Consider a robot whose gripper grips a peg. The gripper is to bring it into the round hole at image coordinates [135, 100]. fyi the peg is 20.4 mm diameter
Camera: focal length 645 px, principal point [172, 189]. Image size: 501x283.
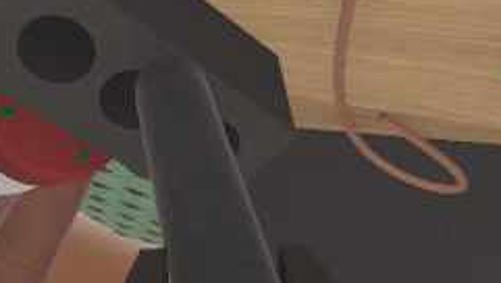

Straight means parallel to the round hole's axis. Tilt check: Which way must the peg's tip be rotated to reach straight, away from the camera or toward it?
The tip must be rotated 4.3° toward the camera.

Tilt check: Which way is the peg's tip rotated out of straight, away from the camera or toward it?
The tip is rotated 4.3° away from the camera.

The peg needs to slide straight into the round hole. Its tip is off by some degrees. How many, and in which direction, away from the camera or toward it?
4.3 degrees, away from the camera.

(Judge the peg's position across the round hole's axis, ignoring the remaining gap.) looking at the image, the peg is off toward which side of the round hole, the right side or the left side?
the right side

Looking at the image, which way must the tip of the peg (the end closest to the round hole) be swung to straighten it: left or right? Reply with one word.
right

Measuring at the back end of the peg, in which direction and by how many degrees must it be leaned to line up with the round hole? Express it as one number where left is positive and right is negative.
+7.5°

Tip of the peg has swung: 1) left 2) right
1

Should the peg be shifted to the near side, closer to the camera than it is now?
No

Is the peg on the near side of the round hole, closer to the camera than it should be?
Yes
